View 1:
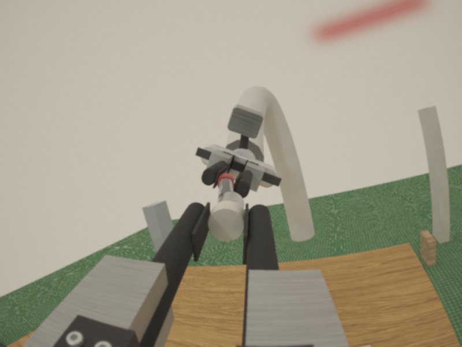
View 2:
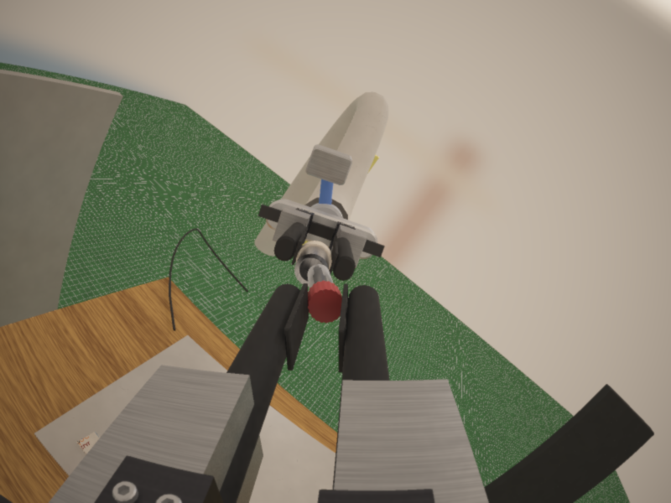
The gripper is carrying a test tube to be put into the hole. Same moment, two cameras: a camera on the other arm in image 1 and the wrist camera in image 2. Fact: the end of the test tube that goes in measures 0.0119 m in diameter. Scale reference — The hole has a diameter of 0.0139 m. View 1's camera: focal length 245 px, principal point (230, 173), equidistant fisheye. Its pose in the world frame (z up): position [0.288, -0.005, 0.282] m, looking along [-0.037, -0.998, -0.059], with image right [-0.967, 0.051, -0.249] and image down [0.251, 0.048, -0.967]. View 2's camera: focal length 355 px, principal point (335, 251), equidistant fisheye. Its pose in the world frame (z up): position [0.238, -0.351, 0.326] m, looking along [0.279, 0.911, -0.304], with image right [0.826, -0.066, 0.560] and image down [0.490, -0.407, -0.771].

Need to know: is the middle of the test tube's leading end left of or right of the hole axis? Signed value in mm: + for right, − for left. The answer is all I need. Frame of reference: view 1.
-4.2
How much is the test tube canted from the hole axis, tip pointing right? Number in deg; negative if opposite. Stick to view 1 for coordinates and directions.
6
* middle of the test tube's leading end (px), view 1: (226, 199)
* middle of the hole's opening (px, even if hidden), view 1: (230, 204)
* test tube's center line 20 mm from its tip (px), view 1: (226, 190)
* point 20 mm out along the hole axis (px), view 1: (232, 195)
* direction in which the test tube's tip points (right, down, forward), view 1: [0.02, 0.25, -0.97]
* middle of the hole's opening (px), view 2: (311, 270)
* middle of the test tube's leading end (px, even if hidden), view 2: (318, 274)
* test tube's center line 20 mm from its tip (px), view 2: (321, 285)
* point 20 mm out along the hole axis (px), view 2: (309, 280)
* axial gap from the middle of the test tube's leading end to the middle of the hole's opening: 7.3 mm
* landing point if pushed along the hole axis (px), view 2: (319, 271)
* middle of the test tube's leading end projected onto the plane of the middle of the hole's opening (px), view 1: (225, 202)
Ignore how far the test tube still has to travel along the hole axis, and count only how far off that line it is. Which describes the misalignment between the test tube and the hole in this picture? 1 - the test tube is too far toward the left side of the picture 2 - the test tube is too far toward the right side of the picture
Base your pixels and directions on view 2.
2
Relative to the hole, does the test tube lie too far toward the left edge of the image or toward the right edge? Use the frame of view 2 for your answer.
It lies too far toward the right edge.
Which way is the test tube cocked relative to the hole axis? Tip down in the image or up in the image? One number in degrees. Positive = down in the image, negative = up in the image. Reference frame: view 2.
-1
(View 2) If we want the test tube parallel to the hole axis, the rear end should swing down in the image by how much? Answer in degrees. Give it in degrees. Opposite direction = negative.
-1
